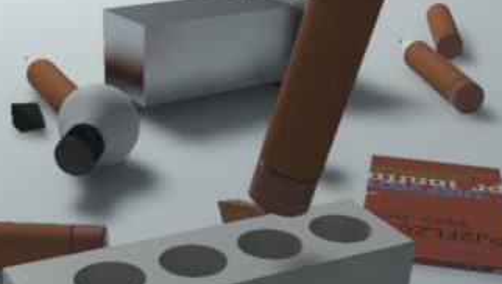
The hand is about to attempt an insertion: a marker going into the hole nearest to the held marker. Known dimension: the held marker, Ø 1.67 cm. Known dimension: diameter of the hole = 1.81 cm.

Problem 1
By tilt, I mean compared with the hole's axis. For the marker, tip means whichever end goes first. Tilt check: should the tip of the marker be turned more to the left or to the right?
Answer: right

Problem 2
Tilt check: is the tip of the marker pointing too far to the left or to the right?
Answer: left

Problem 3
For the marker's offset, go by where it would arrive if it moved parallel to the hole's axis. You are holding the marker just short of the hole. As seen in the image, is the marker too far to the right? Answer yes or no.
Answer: Yes
